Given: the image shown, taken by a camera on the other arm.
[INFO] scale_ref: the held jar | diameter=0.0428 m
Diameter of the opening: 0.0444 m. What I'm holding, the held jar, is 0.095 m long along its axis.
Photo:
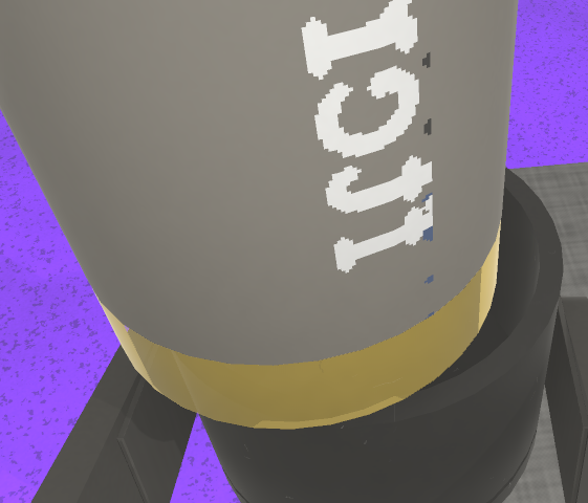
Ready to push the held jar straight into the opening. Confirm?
No. Shift the held jar 6.4 mm right and 5.6 mm away from the camera. Then guide it straight in.
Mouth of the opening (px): (362, 250)
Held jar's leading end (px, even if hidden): (311, 276)
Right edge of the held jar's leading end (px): (473, 252)
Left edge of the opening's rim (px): (179, 276)
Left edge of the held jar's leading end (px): (138, 301)
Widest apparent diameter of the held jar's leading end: 343 px
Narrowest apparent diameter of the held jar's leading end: 247 px
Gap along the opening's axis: 2.7 mm
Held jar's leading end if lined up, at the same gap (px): (360, 235)
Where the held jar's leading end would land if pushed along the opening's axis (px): (314, 291)
